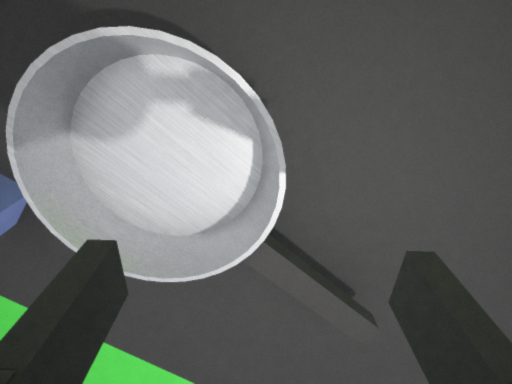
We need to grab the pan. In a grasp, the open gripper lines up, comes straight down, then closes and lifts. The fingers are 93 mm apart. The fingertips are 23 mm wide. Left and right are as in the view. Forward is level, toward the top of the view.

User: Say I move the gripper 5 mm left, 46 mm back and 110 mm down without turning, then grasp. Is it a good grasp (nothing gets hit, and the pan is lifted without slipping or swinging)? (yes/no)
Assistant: no

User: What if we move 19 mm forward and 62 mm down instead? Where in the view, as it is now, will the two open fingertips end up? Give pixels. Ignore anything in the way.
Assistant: [167, 151] and [351, 159]

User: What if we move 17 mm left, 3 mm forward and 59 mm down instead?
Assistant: [136, 181] and [315, 188]

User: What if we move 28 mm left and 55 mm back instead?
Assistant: [88, 363] and [303, 370]

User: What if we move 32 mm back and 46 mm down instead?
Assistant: [172, 252] and [345, 258]

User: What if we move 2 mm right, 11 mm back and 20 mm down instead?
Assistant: [155, 252] and [374, 260]

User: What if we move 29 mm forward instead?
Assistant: [104, 188] and [416, 200]
